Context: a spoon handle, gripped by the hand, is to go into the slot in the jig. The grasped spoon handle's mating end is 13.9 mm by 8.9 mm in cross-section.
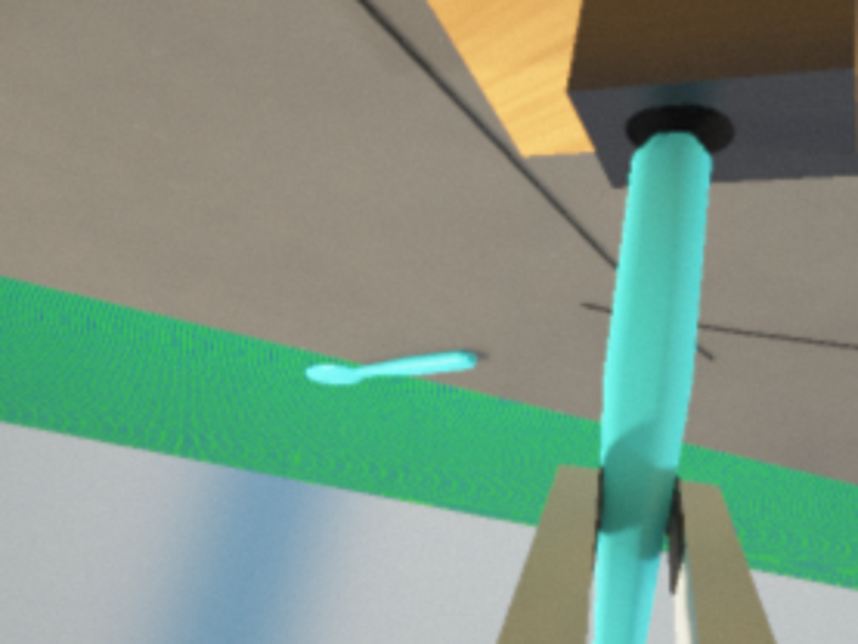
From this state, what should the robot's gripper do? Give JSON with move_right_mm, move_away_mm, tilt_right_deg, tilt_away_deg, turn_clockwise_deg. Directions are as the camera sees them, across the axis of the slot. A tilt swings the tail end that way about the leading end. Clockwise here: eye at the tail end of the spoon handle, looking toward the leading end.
{"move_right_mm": 0.8, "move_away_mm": 2.0, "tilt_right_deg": 0, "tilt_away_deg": 0, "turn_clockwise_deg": 0}
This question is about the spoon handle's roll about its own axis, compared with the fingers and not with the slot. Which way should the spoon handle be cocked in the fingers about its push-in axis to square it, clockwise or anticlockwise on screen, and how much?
clockwise, 21°
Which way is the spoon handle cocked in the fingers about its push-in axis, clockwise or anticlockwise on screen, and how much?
anticlockwise, 21°
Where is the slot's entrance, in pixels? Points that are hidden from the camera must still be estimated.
(679, 131)
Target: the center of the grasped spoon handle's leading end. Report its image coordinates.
(673, 142)
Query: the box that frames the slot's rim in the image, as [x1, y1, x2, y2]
[625, 104, 735, 157]
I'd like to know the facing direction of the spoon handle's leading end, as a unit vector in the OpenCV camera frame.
[0.11, -0.89, 0.44]
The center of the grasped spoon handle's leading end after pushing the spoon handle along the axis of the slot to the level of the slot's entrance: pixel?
(675, 124)
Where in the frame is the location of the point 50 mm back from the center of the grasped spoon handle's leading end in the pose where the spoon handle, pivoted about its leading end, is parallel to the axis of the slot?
(645, 407)
